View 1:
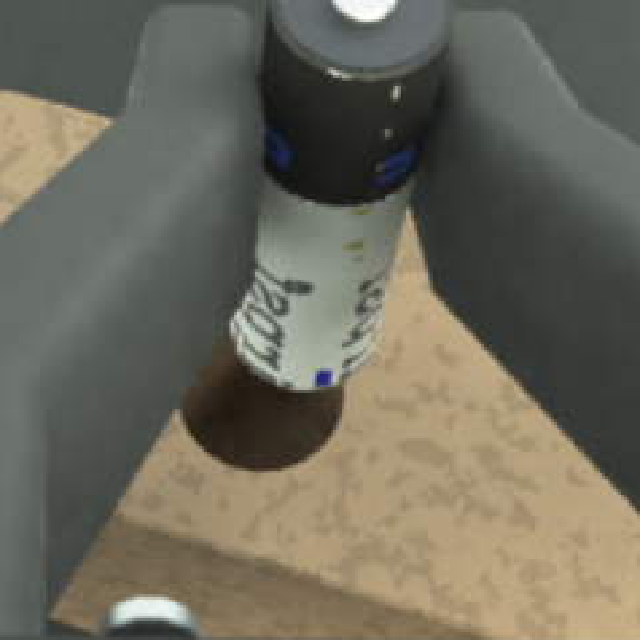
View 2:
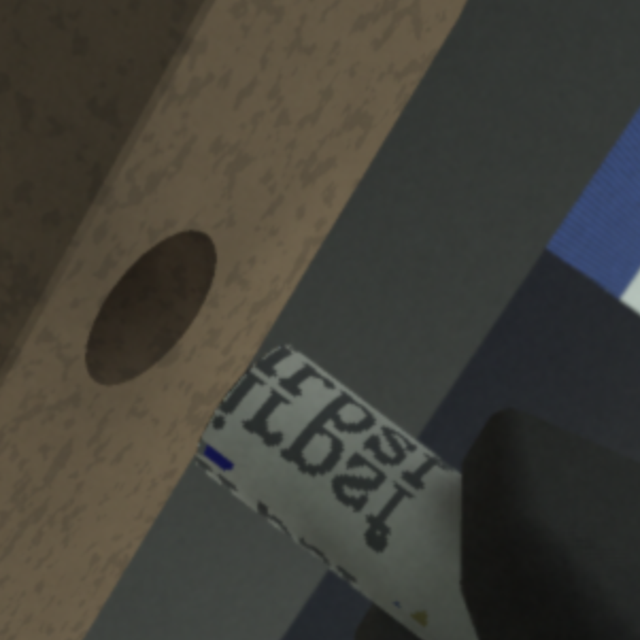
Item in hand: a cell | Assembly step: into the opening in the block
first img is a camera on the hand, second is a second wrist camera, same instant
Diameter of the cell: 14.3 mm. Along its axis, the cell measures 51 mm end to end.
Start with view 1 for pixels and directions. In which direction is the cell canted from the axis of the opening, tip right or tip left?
Left
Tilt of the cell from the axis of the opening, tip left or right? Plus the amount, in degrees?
3° left
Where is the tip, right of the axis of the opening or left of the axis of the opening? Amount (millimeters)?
3.8 mm right
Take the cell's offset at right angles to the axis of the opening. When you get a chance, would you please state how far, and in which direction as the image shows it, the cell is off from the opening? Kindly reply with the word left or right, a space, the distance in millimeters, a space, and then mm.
right 3.8 mm
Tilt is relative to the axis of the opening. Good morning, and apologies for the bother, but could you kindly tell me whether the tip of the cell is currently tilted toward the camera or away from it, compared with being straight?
Toward
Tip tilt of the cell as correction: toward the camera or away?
As correction, the tip should be tilted 5° away from the camera.
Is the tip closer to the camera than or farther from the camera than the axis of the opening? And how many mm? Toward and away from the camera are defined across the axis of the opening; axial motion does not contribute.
2.5 mm farther
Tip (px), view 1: (302,327)
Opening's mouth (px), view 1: (260,392)
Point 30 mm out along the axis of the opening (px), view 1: (265,260)
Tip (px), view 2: (242,404)
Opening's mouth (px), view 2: (152,309)
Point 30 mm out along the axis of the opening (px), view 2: (403,500)
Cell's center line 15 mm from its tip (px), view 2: (368,500)
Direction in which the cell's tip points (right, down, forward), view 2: [-0.79, -0.60, 0.08]
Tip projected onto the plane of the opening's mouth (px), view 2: (155,338)
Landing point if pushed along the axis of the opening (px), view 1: (298,371)
